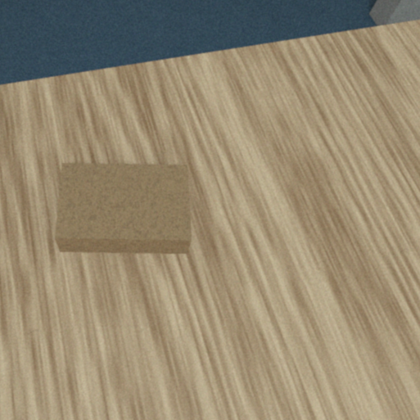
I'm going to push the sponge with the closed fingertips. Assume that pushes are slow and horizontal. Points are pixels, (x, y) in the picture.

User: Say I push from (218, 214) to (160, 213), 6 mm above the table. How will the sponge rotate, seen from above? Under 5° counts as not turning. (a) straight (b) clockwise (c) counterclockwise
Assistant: a
